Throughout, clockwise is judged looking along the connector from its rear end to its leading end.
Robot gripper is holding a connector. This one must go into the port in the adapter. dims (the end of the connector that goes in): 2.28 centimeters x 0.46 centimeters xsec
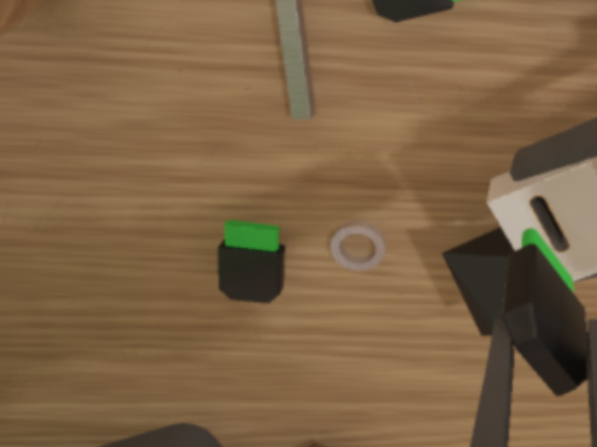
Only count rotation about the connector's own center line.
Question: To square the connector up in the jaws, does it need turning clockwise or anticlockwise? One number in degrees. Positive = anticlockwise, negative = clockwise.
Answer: -32.0

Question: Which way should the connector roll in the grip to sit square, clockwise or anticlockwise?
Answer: Clockwise

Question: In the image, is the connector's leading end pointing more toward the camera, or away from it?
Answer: Away
